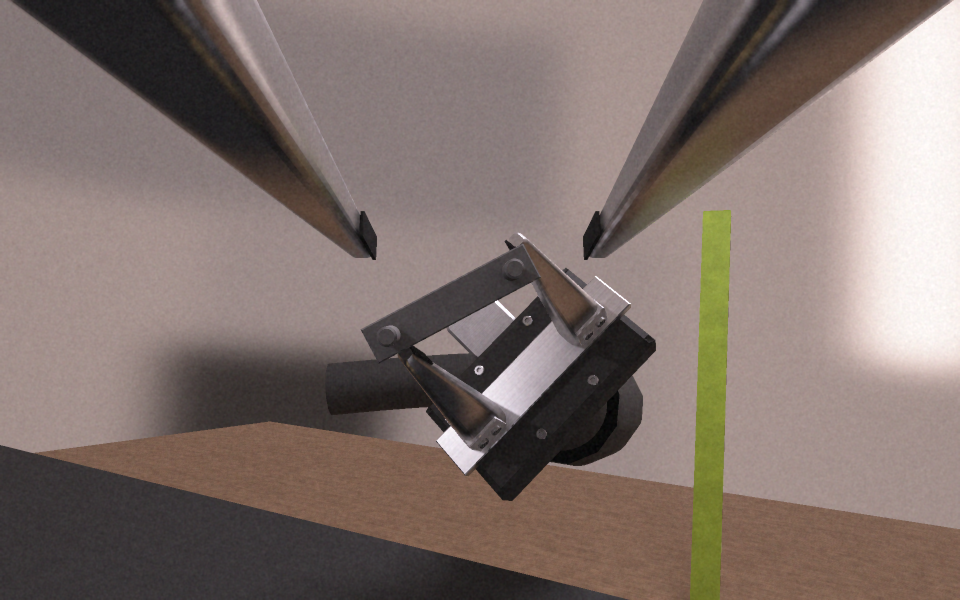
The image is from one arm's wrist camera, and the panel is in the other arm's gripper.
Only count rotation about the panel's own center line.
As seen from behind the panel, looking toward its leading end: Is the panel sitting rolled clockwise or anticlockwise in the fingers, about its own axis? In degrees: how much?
anticlockwise, 18 degrees
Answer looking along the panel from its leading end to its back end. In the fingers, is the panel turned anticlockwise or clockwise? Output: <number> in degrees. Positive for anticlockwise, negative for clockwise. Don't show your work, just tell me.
-18
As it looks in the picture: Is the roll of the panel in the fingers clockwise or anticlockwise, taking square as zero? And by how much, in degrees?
clockwise, 18 degrees
